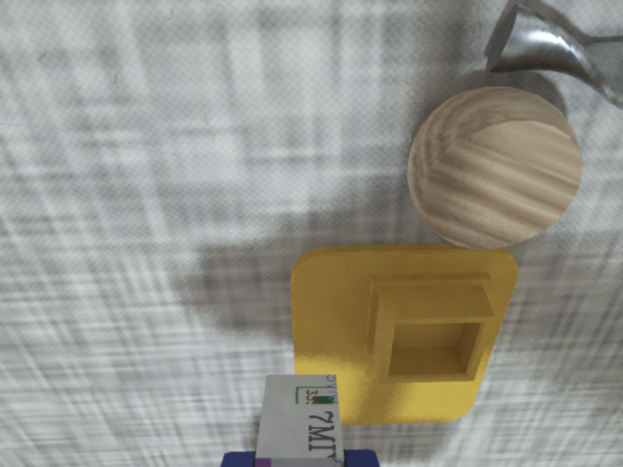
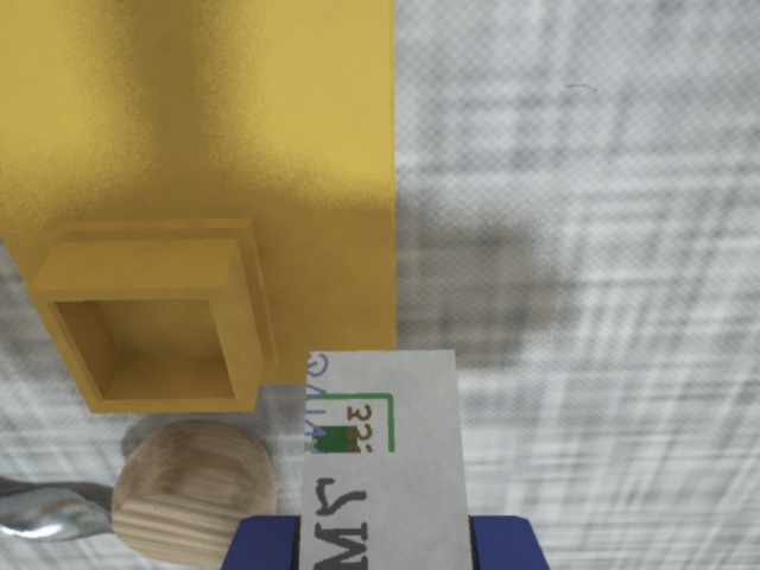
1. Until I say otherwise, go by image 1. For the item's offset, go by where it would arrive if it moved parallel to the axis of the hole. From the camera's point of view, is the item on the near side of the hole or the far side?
The far side.
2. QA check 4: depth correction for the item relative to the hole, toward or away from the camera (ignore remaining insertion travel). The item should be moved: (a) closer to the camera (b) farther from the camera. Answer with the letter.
a
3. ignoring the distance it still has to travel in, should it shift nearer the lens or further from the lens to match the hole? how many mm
nearer the lens, 1 mm
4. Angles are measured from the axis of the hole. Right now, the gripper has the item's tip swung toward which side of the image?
Left
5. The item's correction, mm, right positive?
35 mm
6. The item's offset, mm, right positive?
-35 mm
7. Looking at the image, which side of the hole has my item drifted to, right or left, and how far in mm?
Left, 35 mm
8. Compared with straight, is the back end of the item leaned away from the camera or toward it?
Toward the camera
